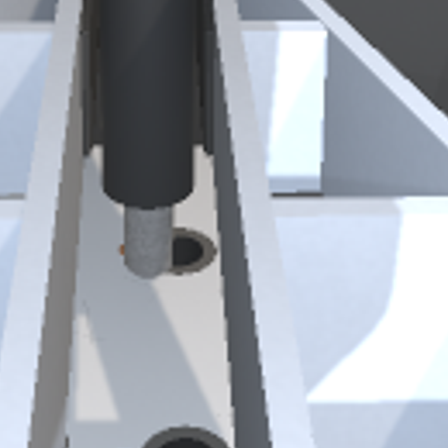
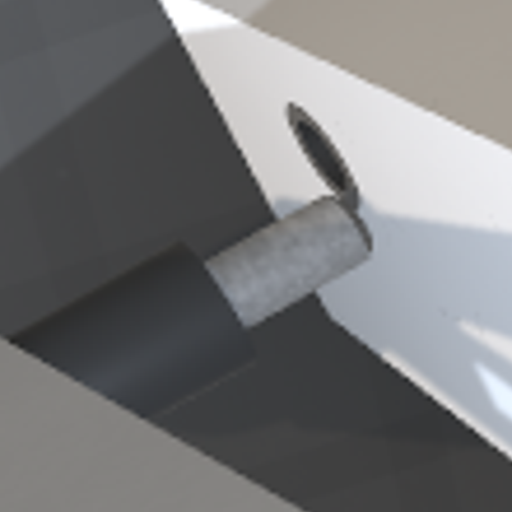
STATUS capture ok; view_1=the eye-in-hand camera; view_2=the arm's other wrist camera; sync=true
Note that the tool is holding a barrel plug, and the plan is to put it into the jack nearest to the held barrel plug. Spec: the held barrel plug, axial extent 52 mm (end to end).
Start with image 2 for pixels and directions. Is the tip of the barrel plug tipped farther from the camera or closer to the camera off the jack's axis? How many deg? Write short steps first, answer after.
If it were straight, the barrel plug would be seen about 78° from end-on
It's seen about 77° from end-on
Its rear end leans 78 - 77 = 1° closer to the camera, so its tip points farther from the camera
Final answer: Farther, 1°

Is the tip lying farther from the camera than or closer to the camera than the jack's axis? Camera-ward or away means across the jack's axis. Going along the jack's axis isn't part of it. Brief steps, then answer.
Image 2: tip at (356, 221), jack at (323, 155)
Image 1: tip at (148, 267), jack at (177, 250)
Let g be the gap along the axis, d the offset away from image 2's camera, and s the offset downward in image 2
s ≈ 5.2 mm
In image 2 it looks 0.6 mm out along the axis: 0.98 g + 0.22 d = 0.6
In image 1 it looks -3.3 mm across the axis (right is positive): -0.47 d - 0.88 s = -3.3
Solving: g = 1.2 mm, d = -2.7 mm
Final answer: Closer

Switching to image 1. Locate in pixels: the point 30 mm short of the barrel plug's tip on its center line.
(147, 27)

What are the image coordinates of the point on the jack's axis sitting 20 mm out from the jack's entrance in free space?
(178, 98)

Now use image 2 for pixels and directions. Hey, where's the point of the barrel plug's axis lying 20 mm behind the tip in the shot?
(103, 363)

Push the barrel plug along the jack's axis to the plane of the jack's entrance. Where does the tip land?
(372, 212)

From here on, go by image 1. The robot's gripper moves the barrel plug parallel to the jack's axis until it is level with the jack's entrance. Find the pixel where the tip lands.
(148, 277)

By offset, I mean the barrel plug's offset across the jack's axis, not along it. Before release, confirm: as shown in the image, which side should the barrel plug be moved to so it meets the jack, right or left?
Right

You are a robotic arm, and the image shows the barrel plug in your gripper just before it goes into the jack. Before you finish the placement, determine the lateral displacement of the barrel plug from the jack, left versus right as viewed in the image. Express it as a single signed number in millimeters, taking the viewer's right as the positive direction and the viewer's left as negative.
-3.3 mm
